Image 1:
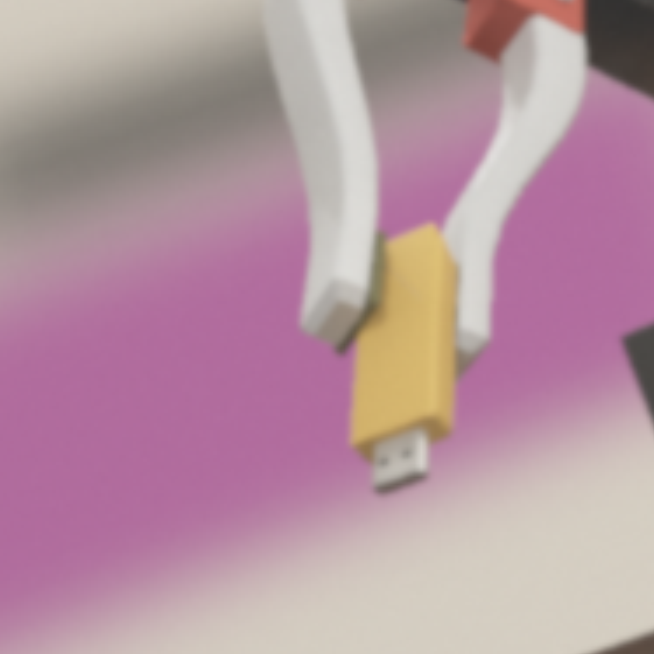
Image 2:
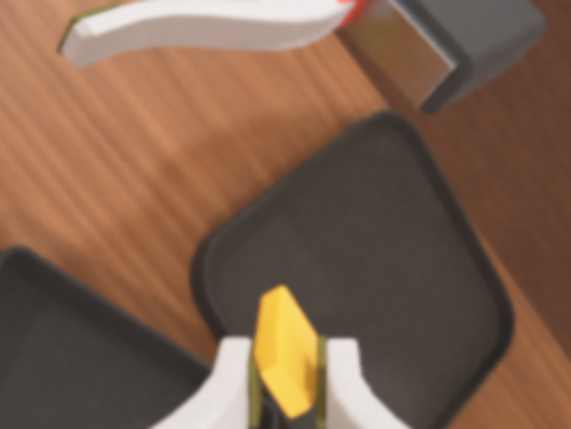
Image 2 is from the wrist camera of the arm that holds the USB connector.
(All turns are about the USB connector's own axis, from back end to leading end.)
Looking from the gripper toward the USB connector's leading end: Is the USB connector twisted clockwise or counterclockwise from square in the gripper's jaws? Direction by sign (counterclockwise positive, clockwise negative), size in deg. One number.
31
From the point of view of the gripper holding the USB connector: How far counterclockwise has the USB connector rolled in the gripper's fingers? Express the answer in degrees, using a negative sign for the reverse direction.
31
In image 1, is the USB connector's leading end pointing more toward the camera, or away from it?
Toward
